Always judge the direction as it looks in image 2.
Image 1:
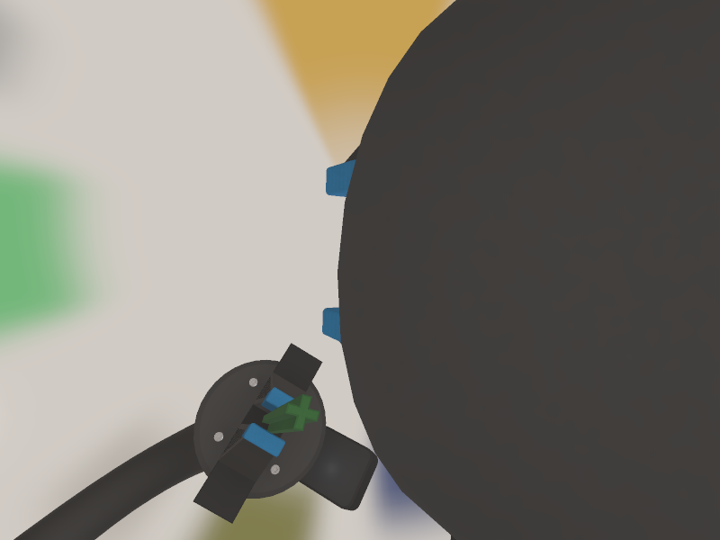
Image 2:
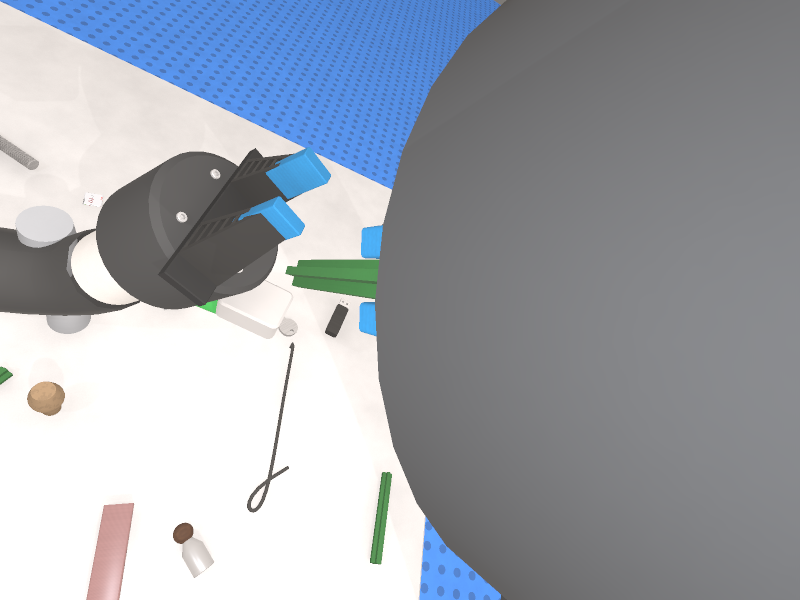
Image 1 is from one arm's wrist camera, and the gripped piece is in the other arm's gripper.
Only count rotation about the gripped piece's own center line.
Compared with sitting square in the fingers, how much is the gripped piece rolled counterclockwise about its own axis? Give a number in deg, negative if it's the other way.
-14.9
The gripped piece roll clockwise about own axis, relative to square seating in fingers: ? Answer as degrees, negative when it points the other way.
+14.9
